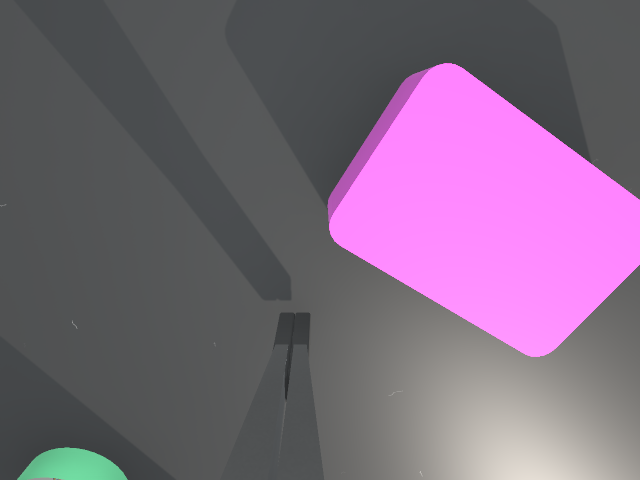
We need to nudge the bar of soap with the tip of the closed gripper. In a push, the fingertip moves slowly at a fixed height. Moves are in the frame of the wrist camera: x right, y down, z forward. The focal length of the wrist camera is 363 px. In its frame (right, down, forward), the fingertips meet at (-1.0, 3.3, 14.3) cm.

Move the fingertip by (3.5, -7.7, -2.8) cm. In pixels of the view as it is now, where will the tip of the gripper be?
(398, 100)

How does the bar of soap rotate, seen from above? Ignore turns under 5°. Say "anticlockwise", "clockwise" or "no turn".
clockwise

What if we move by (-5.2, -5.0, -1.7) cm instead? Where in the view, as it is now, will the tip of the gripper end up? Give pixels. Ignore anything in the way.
(143, 189)

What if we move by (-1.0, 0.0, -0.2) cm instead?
(270, 324)
